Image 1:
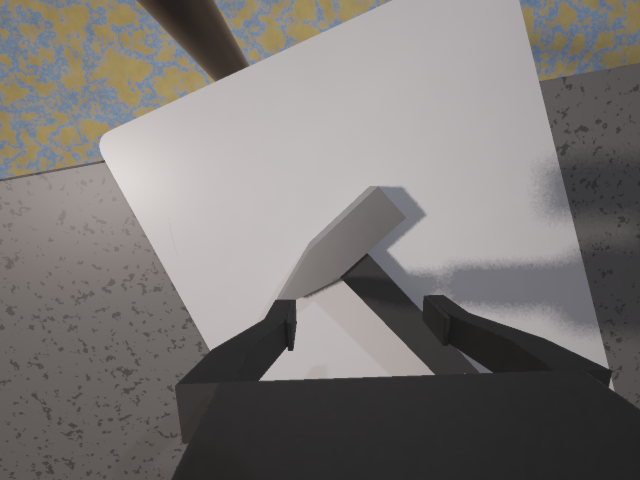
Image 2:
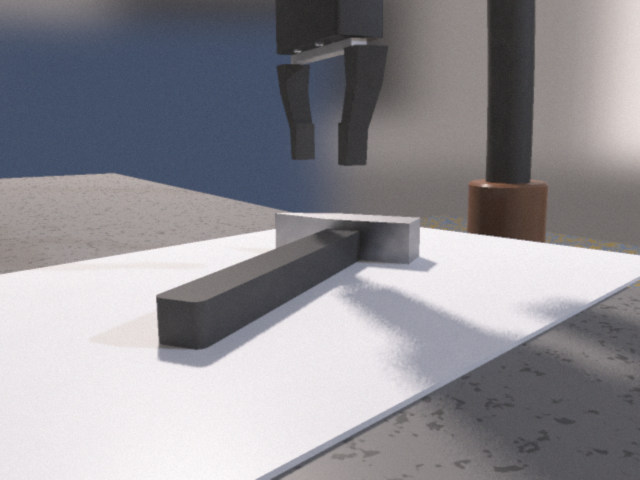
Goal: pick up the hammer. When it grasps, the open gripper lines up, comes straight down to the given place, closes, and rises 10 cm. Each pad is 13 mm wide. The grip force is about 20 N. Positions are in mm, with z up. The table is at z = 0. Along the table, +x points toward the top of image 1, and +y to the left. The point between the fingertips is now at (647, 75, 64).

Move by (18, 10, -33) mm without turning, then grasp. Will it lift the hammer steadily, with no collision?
No

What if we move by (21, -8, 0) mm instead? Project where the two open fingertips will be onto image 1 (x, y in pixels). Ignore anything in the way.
(311, 271) and (440, 268)

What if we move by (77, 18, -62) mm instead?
(273, 162) and (368, 160)

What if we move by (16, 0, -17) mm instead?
(297, 270) and (413, 267)

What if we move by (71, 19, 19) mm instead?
(241, 162) and (405, 159)
